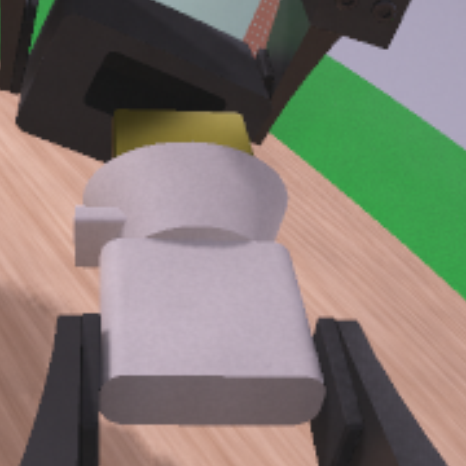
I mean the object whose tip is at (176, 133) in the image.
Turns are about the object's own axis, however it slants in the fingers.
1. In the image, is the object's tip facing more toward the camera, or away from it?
Away
